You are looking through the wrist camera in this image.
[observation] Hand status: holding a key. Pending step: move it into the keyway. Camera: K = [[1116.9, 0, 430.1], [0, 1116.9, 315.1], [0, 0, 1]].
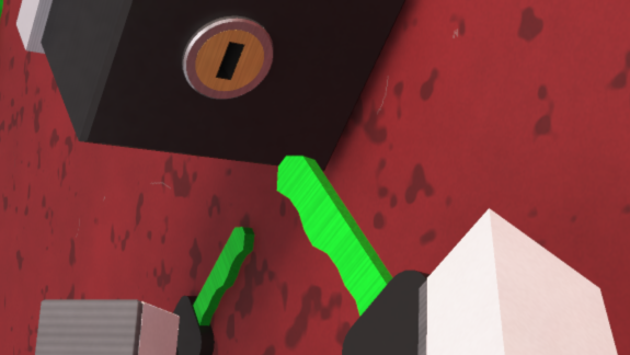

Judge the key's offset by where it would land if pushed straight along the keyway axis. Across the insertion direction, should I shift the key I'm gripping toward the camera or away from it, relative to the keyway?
I should shift it away from the camera.
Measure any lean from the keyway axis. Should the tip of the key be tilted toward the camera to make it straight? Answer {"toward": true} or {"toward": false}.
{"toward": false}
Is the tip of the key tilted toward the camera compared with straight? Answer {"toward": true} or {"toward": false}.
{"toward": true}
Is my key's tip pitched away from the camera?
No.
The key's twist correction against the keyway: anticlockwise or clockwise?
The twist correction is anticlockwise.
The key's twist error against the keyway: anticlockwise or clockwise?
The twist error is clockwise.
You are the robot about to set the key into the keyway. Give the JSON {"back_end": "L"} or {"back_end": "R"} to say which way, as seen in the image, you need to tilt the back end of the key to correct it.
{"back_end": "L"}
